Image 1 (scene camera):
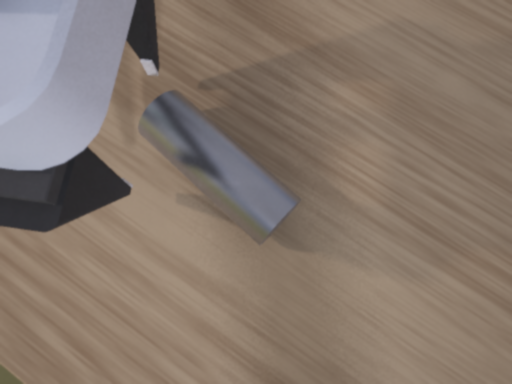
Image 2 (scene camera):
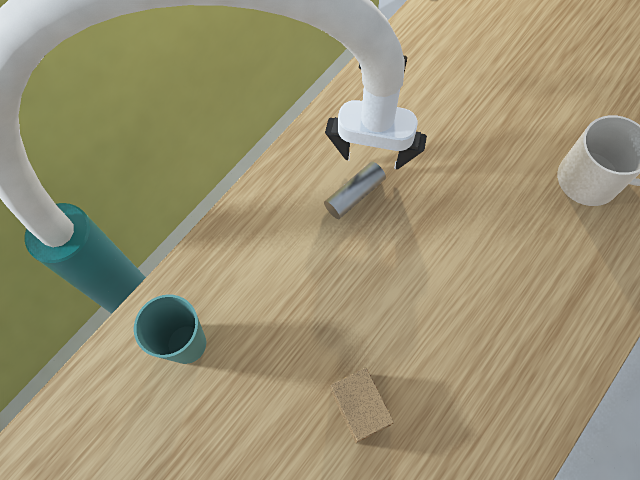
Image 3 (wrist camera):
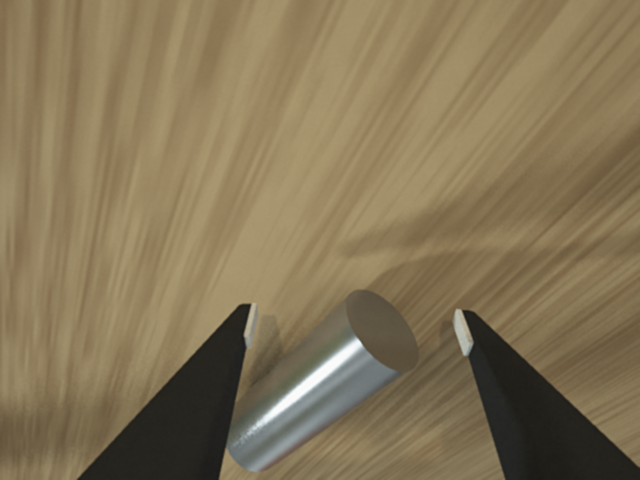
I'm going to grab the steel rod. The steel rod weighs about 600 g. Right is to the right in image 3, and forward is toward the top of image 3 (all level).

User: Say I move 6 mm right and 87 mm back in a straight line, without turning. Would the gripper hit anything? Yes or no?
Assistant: Yes
